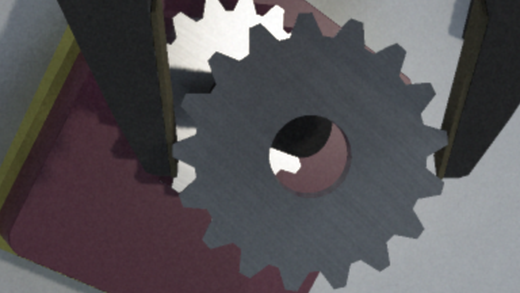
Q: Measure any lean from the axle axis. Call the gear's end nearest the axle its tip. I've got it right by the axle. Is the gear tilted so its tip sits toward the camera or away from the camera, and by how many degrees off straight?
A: Tip away from the camera, 28°

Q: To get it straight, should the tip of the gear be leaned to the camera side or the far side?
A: Lean it 28° to the camera side.

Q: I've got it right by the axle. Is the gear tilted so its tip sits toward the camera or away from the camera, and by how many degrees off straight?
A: Tip away from the camera, 28°

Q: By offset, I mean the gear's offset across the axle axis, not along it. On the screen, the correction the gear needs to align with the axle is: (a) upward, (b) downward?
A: (a) upward

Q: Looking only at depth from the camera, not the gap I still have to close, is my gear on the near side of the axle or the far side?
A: It's on the near side.

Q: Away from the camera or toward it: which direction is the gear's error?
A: Toward the camera.
